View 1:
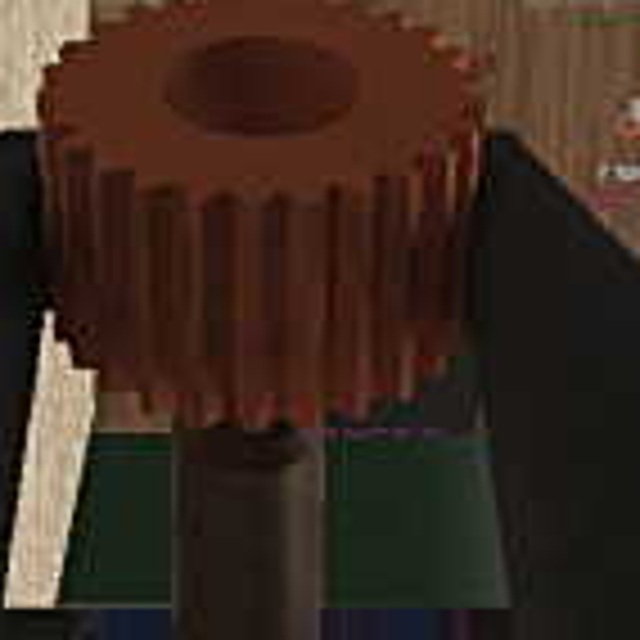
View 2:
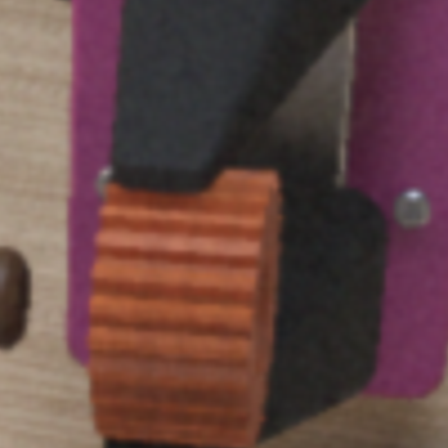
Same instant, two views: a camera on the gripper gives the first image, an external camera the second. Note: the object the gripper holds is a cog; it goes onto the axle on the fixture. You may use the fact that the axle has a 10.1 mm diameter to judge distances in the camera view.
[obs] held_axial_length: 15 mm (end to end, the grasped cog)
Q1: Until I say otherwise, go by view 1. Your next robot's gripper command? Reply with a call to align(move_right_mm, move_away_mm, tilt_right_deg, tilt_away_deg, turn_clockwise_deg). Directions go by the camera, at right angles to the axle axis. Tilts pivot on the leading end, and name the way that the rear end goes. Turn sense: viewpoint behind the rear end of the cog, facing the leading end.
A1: align(-0.8, 0.0, 0, 0, 0)
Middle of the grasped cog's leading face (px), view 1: [259, 296]
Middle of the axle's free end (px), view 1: [247, 408]
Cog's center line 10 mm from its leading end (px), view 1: [260, 160]
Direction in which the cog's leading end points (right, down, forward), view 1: [0.00, 0.90, 0.44]
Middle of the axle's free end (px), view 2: [24, 300]
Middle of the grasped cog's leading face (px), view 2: [110, 300]
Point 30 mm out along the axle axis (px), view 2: [325, 325]
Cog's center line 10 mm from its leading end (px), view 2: [210, 308]
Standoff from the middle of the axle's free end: 0.9 cm
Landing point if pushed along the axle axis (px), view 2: [24, 293]
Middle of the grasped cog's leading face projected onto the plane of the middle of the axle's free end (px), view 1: [259, 407]
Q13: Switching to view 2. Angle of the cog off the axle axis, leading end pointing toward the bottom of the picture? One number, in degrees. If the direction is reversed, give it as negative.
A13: 0.2
